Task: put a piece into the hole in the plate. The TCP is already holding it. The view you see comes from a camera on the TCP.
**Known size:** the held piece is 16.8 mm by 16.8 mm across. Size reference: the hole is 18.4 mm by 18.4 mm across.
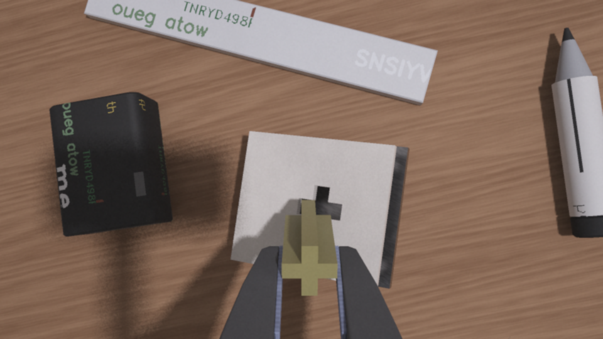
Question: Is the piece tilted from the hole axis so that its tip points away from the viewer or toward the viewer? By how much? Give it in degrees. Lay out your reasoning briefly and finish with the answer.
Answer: Tip at (308,221)
30 mm back along its center line: (309,258)
If it were straight, that would be at (276,220)
The difference has a component of 29.1 px toward the viewer
At about 2.93 px/mm, that's 29.1 / 2.93 = 9.9 mm
Its rear end leans asin(9.9 / 30) = 19° that way, so its tip points away from the viewer
Answer: 19 degrees away

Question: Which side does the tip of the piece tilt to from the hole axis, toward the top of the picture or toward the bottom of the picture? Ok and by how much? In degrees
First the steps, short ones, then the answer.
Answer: Tip at (308,221)
30 mm back along its center line: (309,258)
If it were straight, that would be at (276,220)
The difference has a component of 36.3 px toward the bottom of the picture
At about 3.16 px/mm, that's 36.3 / 3.16 = 11.5 mm
Its rear end leans asin(11.5 / 30) = 23° that way, so its tip points toward the top of the picture
Answer: 23 degrees up

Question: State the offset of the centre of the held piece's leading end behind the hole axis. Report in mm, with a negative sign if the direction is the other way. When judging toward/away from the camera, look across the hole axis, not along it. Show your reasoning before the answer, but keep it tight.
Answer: Tip at (308,221), hole at (319,209)
Gap along the axis ≈ 12.0 mm
Pushed straight in, it lands at (318,221)
Its miss has a component of 0.6 px away from the viewer
Scale that way ≈ 2.4 px/mm
Offset = 0.6 / 2.4 = 0.2 mm
Answer: 0.2

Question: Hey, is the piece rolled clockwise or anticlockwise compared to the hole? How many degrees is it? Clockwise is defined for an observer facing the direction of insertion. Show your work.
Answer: Across its tip, its midline runs from (285,221) to (330,221)
Matched to the hole, that would run from (285,219) to (330,222)
So it's rolled about 4° anticlockwise
Answer: 4 degrees anticlockwise

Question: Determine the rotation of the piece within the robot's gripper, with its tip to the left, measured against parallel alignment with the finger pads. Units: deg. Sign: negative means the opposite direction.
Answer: 0

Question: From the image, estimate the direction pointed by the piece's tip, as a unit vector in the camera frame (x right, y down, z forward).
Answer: [0.00, -0.30, 0.95]
